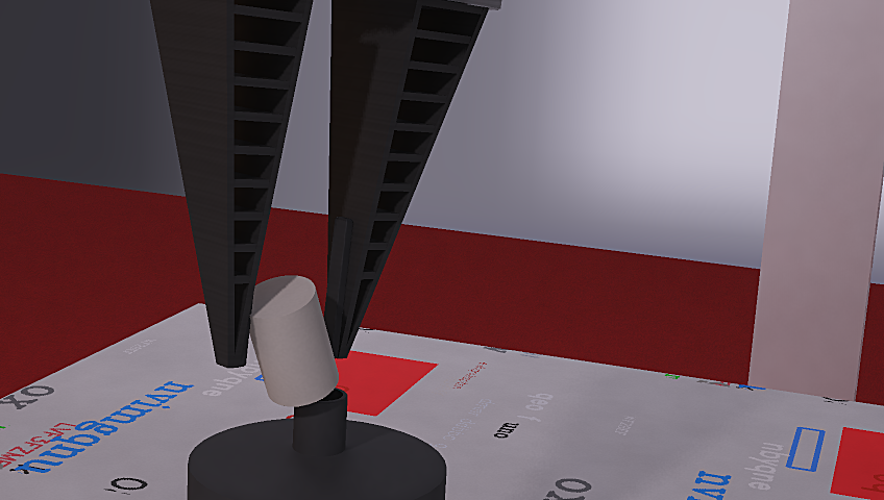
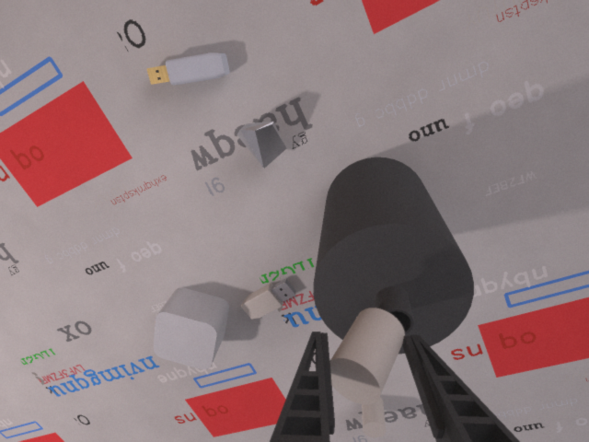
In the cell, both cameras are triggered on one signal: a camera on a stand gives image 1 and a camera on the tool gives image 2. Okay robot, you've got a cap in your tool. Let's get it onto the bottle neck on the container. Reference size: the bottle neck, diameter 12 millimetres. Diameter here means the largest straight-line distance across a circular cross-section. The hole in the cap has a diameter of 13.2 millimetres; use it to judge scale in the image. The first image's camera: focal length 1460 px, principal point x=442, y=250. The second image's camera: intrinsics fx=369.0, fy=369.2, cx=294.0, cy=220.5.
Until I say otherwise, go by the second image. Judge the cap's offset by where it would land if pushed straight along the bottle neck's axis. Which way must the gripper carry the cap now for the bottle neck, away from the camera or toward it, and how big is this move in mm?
Away from the camera, 1.2 mm.
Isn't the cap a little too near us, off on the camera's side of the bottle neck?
Yes
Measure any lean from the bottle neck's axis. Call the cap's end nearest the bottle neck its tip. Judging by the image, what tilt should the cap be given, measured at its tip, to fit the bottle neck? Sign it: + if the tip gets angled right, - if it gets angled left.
-23°
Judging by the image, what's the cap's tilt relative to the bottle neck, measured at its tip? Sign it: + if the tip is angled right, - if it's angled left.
23°
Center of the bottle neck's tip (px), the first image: x=321, y=393
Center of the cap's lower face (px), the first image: x=303, y=384
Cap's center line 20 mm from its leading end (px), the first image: x=282, y=311
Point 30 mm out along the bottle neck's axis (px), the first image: x=326, y=264
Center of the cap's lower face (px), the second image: x=380, y=328
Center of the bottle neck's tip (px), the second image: x=395, y=323
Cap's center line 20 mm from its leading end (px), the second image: x=357, y=371
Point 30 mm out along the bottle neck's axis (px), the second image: x=408, y=398
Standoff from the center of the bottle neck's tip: 3.2 mm
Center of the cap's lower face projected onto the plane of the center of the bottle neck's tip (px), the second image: x=379, y=321
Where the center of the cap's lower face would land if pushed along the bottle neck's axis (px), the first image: x=302, y=398
